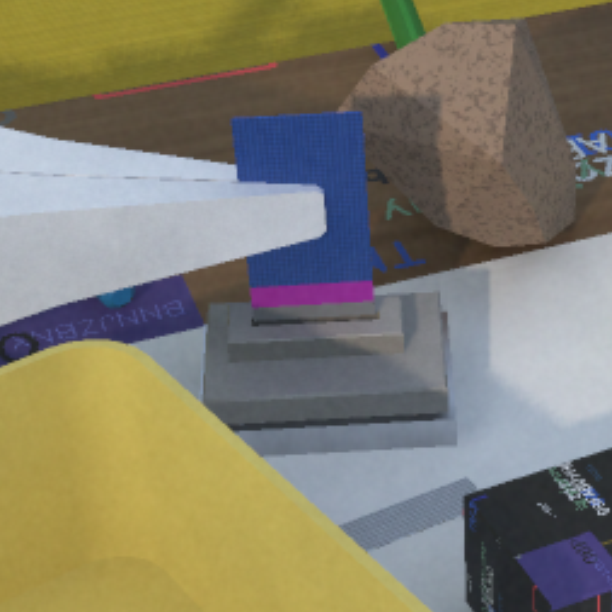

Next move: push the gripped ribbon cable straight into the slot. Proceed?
Yes. It's lined up and straight, so guide it straight in.
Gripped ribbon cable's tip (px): (314, 316)
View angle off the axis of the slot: 50°
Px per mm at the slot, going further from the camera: 2.8
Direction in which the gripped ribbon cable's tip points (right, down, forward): [0.02, 0.79, 0.61]
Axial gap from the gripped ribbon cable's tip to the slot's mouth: 1 mm
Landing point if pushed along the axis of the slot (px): (314, 318)
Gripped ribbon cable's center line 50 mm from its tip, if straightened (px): (300, 141)
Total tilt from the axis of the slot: 0°
